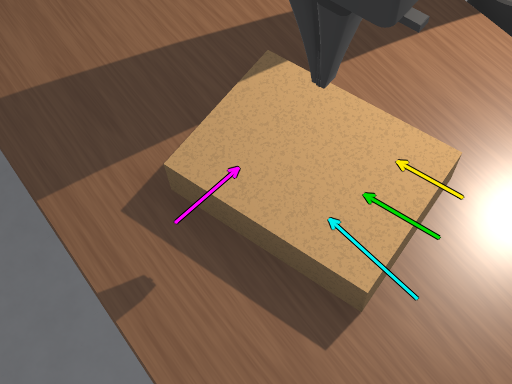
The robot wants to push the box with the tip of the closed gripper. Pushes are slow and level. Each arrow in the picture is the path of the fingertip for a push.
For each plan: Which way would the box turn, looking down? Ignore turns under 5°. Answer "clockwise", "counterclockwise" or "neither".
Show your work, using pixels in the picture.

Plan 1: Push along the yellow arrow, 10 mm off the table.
Center of mass: [311, 171]
Path: [461, 197] to [398, 161]
Looking along the push, its line passes 62 mm right of the center of mass.
Pushing on the right turns it counterclockwise.
Answer: counterclockwise
